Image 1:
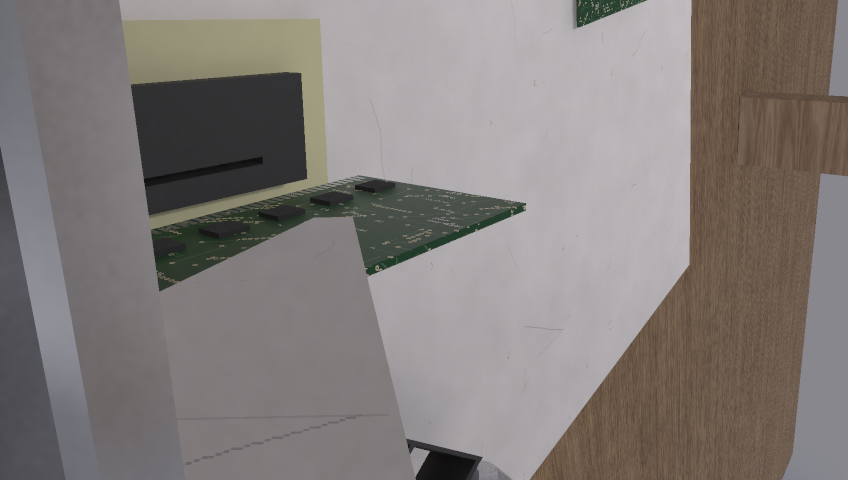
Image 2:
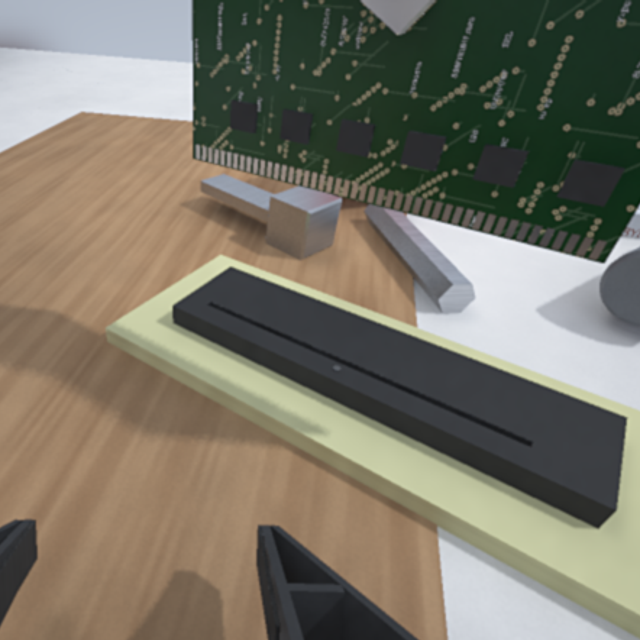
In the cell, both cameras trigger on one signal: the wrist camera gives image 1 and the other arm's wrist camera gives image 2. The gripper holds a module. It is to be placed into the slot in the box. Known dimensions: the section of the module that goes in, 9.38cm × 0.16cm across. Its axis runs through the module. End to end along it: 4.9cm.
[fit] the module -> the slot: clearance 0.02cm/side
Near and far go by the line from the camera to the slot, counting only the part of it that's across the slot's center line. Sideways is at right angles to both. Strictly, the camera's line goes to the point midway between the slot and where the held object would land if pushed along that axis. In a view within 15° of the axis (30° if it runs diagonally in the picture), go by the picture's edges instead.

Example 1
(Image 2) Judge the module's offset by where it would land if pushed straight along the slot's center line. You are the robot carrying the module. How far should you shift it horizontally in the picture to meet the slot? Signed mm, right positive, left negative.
+5.4 mm
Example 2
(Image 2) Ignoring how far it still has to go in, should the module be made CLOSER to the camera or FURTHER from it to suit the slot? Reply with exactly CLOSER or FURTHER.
CLOSER
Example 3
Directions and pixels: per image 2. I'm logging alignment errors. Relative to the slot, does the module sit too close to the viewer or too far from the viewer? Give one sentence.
It sits too far from the viewer.
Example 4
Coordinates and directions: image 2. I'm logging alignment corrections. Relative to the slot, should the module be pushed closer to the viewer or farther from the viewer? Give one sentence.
It should be pushed closer to the viewer.
